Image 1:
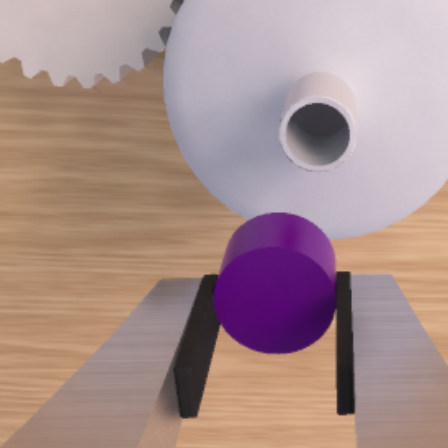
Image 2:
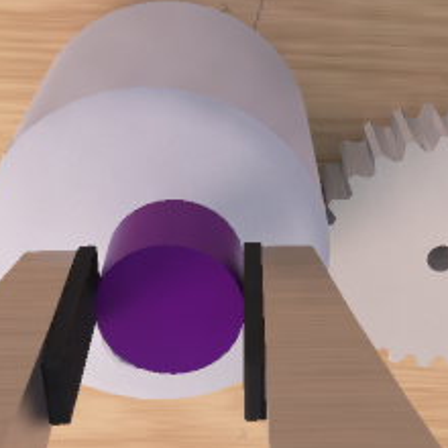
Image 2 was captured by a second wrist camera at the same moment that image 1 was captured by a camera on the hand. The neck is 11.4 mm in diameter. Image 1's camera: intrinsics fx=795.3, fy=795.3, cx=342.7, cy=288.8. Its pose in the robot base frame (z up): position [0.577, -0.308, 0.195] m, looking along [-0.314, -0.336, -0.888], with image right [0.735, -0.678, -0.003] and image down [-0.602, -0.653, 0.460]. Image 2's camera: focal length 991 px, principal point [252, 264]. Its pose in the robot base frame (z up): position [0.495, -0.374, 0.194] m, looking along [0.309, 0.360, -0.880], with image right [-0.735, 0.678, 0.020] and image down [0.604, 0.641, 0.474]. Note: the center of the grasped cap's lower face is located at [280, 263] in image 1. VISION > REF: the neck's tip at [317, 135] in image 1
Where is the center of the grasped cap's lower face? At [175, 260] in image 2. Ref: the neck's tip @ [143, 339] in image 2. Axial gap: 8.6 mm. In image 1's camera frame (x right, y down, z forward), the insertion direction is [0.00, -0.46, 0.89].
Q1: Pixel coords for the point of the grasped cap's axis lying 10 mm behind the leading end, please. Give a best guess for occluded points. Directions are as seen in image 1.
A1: [275, 296]
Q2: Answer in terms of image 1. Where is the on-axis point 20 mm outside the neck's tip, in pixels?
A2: [312, 182]
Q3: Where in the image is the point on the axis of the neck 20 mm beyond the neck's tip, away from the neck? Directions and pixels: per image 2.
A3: [129, 433]
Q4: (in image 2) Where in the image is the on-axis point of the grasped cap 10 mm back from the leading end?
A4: [170, 303]
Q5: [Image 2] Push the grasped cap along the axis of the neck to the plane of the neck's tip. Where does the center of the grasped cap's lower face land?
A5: [179, 228]
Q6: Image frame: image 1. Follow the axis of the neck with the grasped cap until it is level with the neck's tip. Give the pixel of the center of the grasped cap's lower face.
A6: [284, 239]
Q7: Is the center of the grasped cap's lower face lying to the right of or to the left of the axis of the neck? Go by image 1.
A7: left
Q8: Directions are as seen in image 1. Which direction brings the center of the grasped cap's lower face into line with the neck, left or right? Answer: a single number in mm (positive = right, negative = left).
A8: 2.7
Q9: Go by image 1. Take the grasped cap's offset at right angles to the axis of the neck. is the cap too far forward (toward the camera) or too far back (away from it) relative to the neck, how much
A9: too far back, 17.0 mm
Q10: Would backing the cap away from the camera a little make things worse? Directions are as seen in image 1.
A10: Yes
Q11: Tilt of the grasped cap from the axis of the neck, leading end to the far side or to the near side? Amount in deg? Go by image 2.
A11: 0 degrees
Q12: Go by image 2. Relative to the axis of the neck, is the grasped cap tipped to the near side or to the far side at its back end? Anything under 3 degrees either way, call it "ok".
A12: ok
